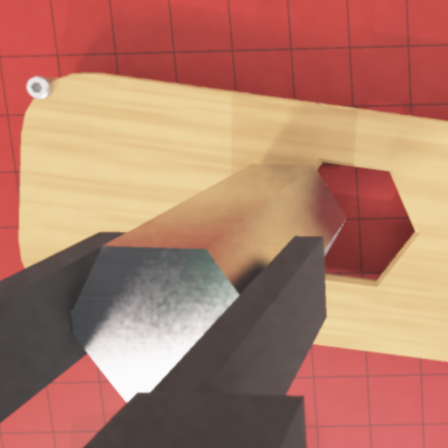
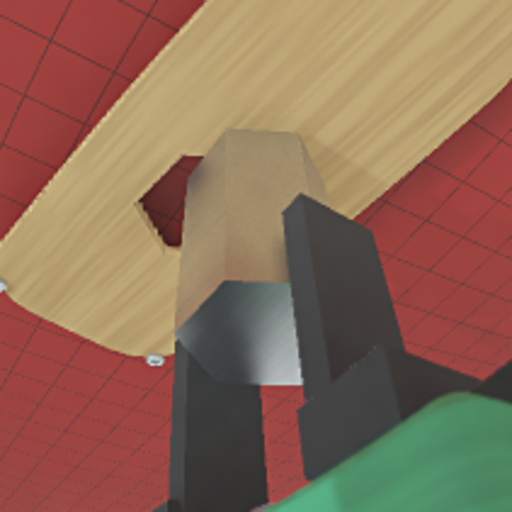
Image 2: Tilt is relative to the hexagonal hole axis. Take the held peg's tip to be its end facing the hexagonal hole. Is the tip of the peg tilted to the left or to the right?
The tip is tilted to the right.
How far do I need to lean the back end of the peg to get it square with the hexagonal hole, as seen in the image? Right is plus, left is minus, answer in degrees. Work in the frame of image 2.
3°
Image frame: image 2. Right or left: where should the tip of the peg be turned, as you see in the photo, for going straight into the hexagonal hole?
left
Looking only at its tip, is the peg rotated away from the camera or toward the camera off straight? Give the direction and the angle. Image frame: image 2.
Away from the camera, 4°
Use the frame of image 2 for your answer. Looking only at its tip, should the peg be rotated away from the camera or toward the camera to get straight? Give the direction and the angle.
Toward the camera, 4°
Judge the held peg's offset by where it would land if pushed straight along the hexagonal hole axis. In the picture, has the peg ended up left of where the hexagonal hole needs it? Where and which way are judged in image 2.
No
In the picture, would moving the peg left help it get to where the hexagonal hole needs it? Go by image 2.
Yes
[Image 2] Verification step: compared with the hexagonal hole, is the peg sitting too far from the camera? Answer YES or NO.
NO
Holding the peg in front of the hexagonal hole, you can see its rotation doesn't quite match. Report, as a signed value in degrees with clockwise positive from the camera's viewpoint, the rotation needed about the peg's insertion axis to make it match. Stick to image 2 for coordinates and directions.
+7 degrees
